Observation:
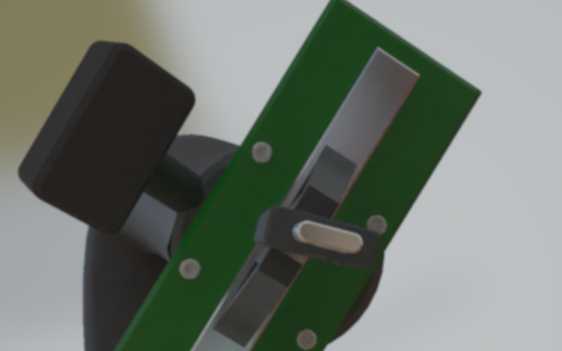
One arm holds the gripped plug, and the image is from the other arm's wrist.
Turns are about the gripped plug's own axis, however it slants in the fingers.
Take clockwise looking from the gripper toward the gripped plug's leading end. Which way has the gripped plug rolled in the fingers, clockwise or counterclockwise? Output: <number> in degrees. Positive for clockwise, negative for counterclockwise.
17
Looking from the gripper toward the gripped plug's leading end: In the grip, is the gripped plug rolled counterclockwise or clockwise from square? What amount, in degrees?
17° clockwise
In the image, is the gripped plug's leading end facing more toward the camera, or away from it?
toward
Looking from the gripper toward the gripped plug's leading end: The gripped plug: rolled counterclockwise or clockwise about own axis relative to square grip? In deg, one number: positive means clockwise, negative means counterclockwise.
17
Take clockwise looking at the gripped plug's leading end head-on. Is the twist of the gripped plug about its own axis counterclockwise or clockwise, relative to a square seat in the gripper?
counterclockwise
